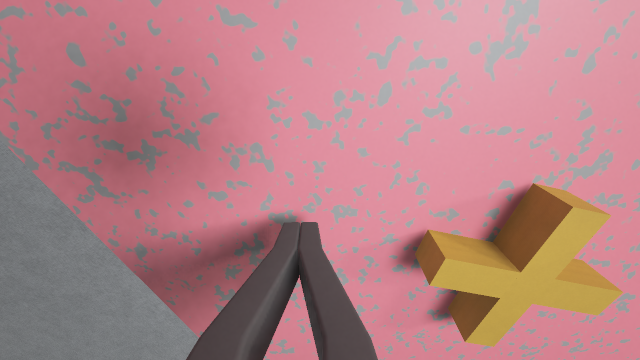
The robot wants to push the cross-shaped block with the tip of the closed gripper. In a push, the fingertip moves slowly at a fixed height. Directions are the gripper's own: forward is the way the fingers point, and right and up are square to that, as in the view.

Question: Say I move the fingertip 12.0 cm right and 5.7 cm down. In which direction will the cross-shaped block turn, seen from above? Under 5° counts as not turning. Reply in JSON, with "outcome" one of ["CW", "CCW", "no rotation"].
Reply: {"outcome": "CCW"}
